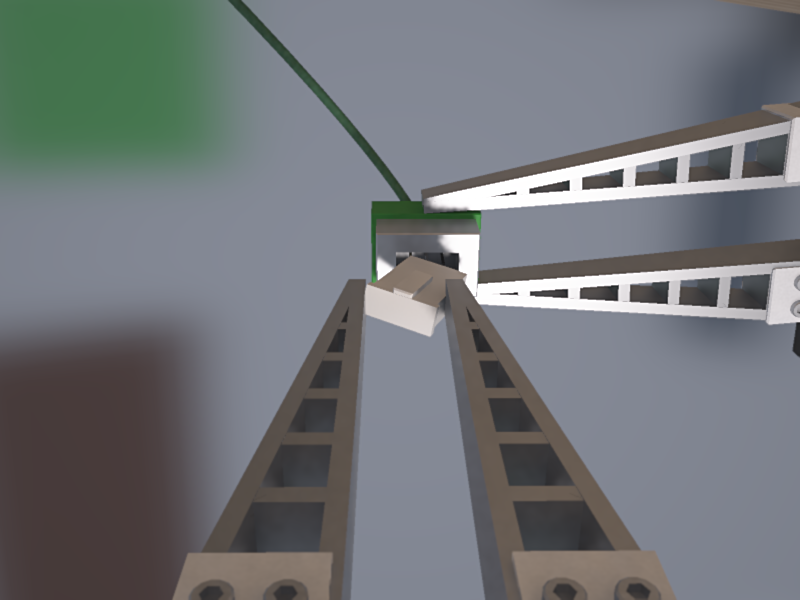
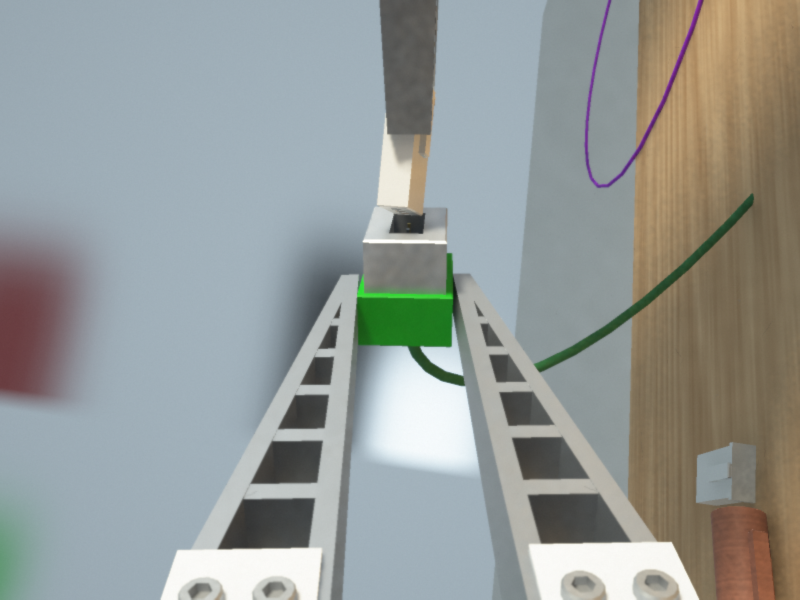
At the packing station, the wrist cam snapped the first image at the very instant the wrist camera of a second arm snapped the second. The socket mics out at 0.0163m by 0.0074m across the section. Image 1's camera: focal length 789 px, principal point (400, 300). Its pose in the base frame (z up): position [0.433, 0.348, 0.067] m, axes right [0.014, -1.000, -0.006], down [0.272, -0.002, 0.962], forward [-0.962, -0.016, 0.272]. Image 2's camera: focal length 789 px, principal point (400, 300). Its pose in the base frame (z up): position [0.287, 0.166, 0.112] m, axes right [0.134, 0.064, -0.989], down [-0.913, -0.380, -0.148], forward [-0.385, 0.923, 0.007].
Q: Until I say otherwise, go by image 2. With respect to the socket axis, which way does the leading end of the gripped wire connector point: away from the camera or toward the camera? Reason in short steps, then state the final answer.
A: If it were straight, the gripped wire connector would be seen about 74° from end-on
It's seen about 95° from end-on
Its back end leans 95 - 74 = 21° away from the camera, so its leading end points toward the camera
=> Toward
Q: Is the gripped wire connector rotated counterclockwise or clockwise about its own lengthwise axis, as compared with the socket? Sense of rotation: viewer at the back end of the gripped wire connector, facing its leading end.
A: Clockwise
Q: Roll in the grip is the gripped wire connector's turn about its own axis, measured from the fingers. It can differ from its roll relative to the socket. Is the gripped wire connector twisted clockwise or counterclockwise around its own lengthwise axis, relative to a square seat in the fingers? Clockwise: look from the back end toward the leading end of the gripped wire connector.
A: Clockwise
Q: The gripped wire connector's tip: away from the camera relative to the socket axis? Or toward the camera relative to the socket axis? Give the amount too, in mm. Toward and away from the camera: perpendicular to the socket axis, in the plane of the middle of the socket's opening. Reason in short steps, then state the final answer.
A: Image 2: leading end at (400, 211), socket at (407, 222)
Image 1: leading end at (436, 276), socket at (427, 266)
Let g be the gap along the axis, d the offset away from image 2's camera, and s the offset to the right in image 2
s ≈ -1.6 mm
In image 2 it looks 2.5 mm out along the axis: 0.96 g + 0.29 d = 2.5
In image 1 it looks 2.0 mm across the axis (right is positive): -1.0 d + 0.08 s = 2.0
Solving: g = 3.2 mm, d = -2.1 mm
=> Toward, 2.1 mm
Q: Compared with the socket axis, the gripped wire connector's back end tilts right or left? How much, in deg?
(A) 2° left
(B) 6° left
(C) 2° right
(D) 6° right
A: D
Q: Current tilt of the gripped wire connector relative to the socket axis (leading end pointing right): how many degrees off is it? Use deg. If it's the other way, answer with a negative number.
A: -6
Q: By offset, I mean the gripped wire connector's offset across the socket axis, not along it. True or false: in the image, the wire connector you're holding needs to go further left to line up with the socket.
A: False
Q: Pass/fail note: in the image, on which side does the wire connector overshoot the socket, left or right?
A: Left
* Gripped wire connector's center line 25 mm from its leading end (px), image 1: (402, 306)
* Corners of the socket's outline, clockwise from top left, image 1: (396, 252), (459, 252), (458, 279), (396, 279)
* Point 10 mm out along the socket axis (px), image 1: (429, 280)
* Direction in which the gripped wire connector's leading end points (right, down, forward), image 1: [0.35, -0.30, 0.88]
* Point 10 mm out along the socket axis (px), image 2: (407, 179)
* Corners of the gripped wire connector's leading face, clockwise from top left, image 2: (377, 206), (407, 208), (422, 216), (394, 214)
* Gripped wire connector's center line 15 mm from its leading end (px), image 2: (407, 143)
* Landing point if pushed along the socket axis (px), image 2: (400, 225)
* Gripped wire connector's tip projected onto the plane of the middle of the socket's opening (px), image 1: (435, 271)
